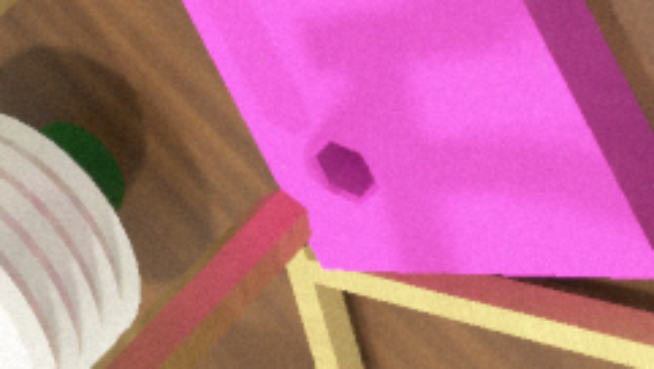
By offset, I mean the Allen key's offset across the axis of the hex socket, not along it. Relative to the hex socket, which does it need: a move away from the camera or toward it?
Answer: toward
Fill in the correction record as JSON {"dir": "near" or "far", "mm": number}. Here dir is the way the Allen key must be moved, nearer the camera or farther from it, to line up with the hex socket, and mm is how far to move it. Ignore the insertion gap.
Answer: {"dir": "near", "mm": 3.1}
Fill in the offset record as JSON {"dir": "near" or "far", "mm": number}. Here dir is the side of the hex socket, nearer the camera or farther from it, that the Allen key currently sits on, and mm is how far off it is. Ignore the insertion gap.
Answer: {"dir": "far", "mm": 3.1}
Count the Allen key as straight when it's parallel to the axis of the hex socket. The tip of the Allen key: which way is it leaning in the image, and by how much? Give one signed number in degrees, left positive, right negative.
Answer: -5°
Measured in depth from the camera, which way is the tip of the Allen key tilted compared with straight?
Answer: Away from the camera
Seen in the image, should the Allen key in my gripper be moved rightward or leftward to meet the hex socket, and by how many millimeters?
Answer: Rightward, 2.7 mm
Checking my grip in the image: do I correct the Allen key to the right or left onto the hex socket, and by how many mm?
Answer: Right, 2.7 mm
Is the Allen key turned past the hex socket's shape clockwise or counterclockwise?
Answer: clockwise
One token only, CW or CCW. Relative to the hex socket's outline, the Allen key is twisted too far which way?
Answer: CW
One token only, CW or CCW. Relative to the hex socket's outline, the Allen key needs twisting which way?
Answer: CCW
